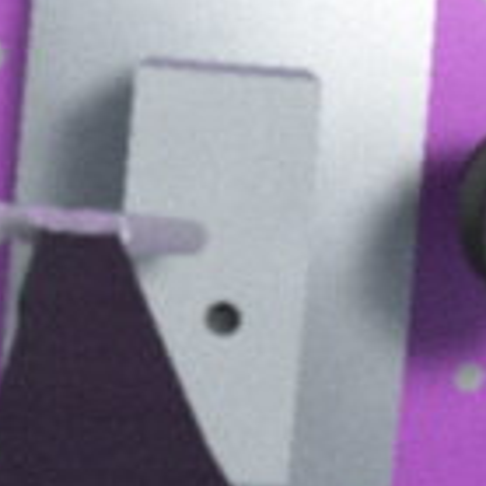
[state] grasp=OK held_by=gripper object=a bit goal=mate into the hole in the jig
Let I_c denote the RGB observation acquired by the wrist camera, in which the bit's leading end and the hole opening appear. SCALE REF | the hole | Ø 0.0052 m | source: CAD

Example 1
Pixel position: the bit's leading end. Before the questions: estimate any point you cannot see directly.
(190, 236)
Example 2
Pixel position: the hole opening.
(222, 319)
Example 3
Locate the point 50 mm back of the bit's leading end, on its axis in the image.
(36, 230)
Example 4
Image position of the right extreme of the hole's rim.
(241, 319)
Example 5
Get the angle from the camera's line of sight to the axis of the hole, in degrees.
14 deg
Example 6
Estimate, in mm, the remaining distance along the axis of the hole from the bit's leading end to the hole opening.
Can't tell exactly from nearly end-on: probably 10 to 30 mm. A look from the side would help.
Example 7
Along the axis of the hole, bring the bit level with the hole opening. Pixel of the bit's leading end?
(193, 220)
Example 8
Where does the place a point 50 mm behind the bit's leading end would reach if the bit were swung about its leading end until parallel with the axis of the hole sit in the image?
(177, 329)
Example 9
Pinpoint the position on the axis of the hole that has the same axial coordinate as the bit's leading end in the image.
(222, 342)
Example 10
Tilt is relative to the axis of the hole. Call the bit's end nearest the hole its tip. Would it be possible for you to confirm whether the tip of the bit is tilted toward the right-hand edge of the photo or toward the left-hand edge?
It is tilted toward the right-hand edge.
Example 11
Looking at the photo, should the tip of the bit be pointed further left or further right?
It should be pointed further left.
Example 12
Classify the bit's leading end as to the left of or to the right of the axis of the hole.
left
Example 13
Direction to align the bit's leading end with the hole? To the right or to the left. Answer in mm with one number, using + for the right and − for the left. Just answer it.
4.0
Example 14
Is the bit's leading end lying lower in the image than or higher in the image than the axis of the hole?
higher
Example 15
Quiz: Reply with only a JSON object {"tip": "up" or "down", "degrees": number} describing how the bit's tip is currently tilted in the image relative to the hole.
{"tip": "down", "degrees": 10}
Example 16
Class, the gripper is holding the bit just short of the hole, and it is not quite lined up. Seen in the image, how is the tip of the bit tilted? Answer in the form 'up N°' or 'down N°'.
down 10°
